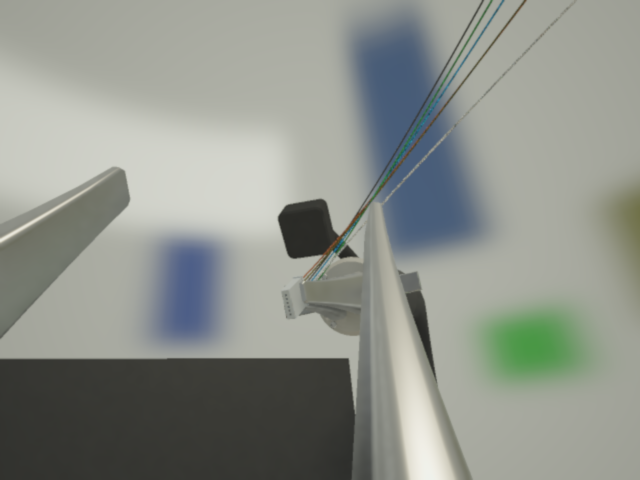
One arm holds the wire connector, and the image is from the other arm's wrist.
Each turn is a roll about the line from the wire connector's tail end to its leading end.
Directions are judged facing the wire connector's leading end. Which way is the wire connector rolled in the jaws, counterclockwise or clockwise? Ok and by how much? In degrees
Clockwise, 6°
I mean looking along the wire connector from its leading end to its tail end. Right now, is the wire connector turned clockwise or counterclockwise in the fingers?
Clockwise
